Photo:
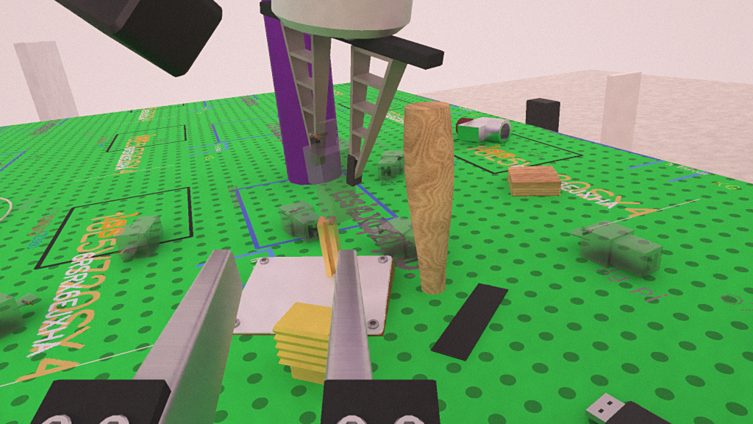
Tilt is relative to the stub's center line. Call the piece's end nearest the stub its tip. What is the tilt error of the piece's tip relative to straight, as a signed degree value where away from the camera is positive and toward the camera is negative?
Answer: -4°
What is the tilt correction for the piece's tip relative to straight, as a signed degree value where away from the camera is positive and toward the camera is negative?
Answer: +4°
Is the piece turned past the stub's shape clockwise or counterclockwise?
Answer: counterclockwise
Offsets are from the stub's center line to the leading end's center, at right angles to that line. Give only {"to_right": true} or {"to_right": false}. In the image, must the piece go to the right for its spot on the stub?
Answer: {"to_right": false}
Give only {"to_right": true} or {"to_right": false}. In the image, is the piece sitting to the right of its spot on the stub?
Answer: {"to_right": true}
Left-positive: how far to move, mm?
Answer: 8.1 mm
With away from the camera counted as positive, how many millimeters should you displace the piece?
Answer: 2.9 mm
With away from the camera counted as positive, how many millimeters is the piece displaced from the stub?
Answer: -2.9 mm
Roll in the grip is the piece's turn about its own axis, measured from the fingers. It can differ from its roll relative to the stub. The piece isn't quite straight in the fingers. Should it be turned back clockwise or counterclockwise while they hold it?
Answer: It should be turned back counterclockwise, 14 degrees.
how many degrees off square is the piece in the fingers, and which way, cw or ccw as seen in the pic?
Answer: 14° cw
